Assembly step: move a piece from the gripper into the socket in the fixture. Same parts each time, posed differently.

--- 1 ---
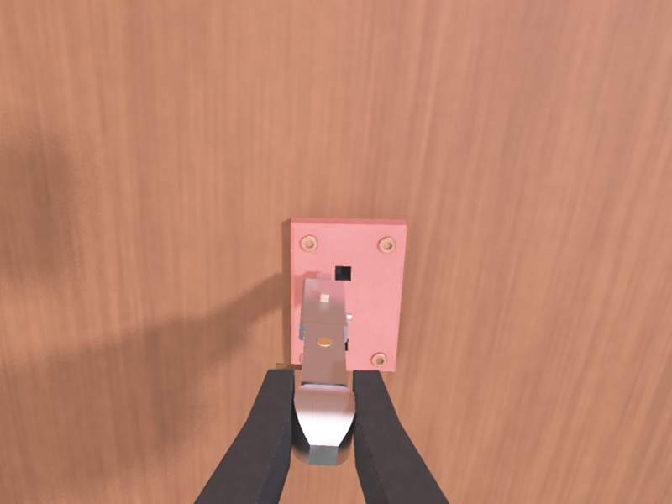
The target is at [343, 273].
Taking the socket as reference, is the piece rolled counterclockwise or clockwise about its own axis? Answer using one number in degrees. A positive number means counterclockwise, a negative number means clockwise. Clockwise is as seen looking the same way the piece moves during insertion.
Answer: -3.4
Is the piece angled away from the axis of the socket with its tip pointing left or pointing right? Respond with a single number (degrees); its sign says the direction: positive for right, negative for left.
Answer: -0.1
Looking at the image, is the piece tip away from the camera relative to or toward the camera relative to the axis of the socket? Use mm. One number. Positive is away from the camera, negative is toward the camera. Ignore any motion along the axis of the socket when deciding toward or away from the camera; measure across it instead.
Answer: -0.5
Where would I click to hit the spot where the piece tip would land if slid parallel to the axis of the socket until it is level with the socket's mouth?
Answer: [323, 272]

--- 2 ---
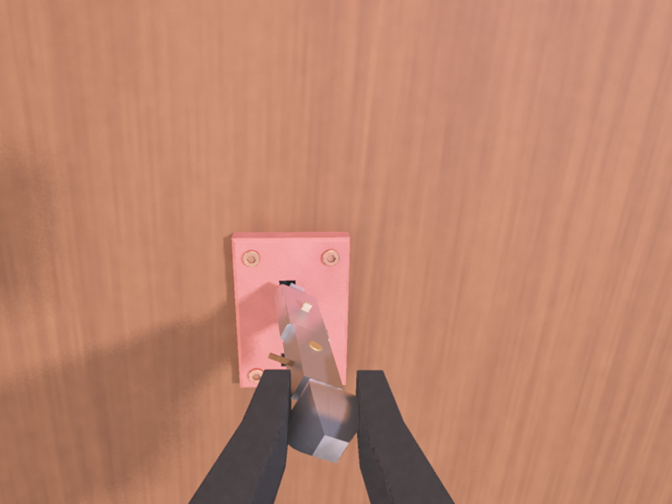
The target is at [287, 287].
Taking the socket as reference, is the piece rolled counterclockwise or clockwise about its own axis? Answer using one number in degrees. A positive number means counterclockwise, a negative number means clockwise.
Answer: -27.5
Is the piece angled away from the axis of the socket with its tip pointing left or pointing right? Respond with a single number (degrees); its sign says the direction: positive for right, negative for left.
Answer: -5.5
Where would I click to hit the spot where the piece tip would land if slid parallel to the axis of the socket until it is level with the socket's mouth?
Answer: [294, 287]

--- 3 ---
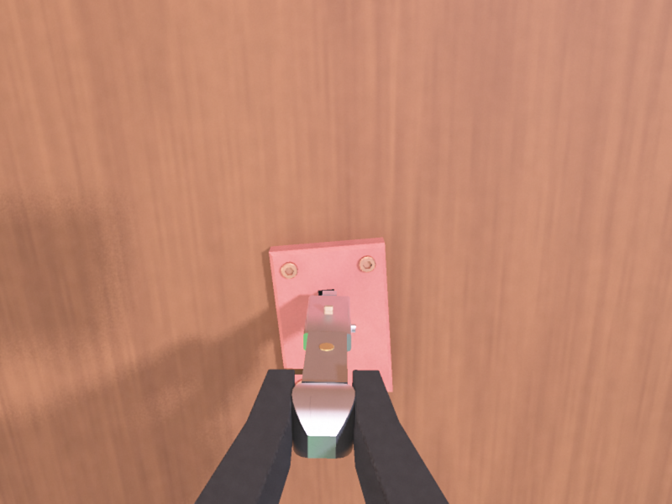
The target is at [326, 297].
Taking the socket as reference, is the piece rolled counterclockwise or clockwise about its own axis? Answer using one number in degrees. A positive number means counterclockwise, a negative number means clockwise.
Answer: -5.7
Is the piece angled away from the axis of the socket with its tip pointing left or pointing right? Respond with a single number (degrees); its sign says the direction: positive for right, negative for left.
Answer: +1.3
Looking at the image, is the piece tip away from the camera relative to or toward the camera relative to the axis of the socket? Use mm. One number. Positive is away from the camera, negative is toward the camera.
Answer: -0.9
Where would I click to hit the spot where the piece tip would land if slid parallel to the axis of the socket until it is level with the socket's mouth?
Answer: [329, 294]

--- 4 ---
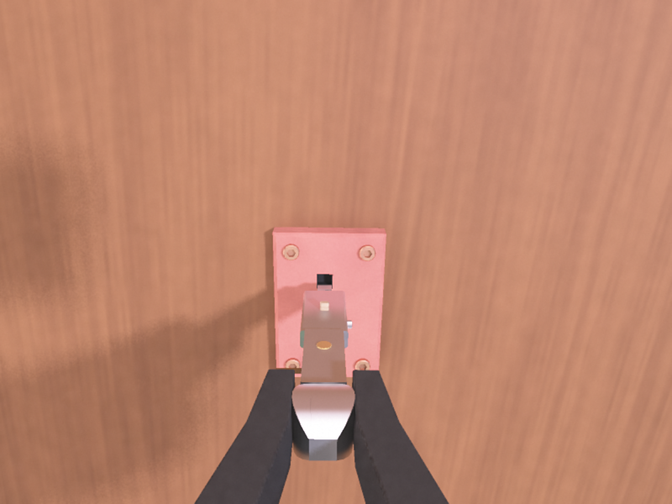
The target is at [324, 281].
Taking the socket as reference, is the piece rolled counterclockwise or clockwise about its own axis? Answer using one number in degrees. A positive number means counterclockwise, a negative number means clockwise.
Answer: 0.0
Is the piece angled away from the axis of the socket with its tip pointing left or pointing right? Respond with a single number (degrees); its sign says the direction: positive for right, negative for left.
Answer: 0.0
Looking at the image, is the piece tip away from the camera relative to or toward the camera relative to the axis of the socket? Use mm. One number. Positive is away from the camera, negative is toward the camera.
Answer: 0.0
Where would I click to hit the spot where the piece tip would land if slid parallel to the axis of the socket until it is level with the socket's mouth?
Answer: [324, 281]

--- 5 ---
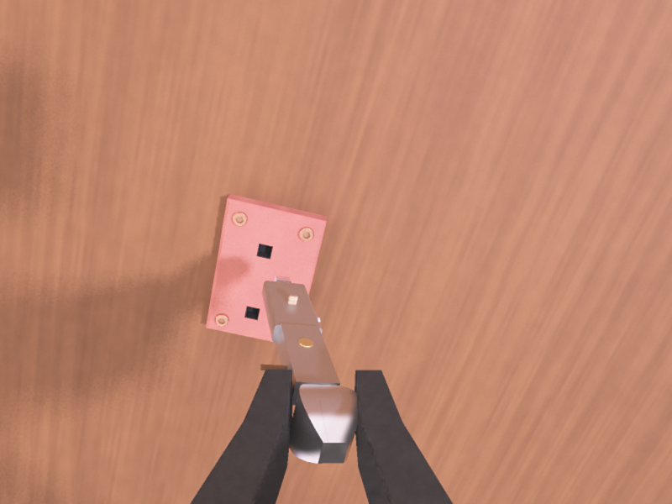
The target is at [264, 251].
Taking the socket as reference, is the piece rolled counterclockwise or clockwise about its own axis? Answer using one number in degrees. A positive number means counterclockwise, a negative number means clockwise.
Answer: +0.5
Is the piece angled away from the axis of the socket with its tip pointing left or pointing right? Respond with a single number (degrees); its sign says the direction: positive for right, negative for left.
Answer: -14.6
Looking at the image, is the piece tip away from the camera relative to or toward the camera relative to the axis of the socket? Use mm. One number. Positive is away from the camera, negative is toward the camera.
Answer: -4.7
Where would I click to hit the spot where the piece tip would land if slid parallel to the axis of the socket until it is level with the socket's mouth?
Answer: [290, 246]

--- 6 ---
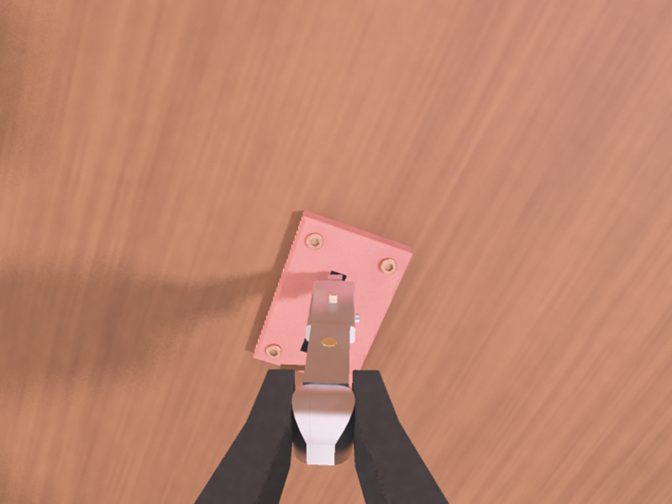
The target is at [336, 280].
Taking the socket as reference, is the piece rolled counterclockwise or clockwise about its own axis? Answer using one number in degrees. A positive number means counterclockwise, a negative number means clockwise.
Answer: +19.0
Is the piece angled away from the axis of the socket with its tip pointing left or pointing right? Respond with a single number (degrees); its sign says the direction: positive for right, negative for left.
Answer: +1.9
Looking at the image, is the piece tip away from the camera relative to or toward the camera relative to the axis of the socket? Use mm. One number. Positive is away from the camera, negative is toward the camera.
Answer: -1.2
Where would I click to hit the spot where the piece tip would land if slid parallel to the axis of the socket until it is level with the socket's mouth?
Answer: [335, 276]

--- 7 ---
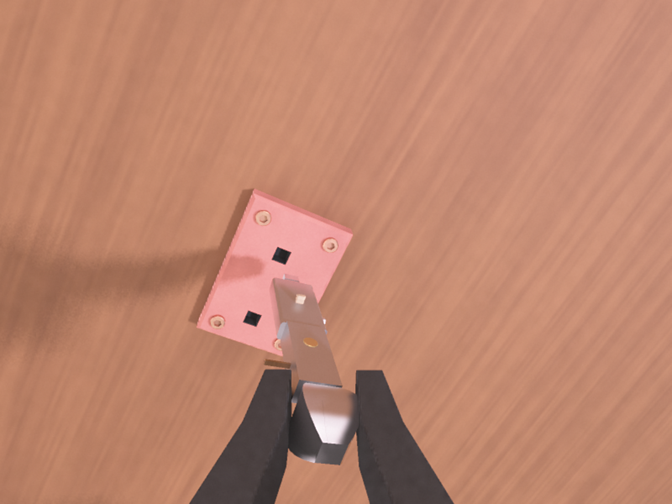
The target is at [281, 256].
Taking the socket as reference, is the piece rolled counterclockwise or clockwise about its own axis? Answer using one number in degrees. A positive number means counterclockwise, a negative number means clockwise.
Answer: +6.9
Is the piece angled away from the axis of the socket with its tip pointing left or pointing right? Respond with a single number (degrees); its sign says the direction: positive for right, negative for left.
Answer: -5.6
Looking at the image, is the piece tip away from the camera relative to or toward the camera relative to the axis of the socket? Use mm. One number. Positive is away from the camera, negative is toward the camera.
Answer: +0.8
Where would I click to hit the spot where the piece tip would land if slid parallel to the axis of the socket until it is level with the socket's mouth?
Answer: [288, 258]

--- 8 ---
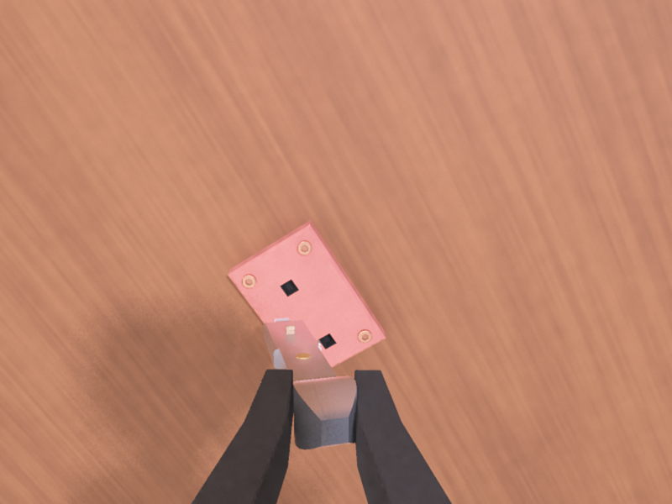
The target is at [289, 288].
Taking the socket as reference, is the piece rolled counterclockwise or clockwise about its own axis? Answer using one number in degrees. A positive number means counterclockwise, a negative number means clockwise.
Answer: -33.1
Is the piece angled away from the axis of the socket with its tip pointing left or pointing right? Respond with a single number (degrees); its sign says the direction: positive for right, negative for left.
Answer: -11.3
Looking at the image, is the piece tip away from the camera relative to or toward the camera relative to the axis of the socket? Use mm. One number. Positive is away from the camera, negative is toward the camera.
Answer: 0.0
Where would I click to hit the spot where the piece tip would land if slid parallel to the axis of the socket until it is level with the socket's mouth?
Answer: [289, 288]
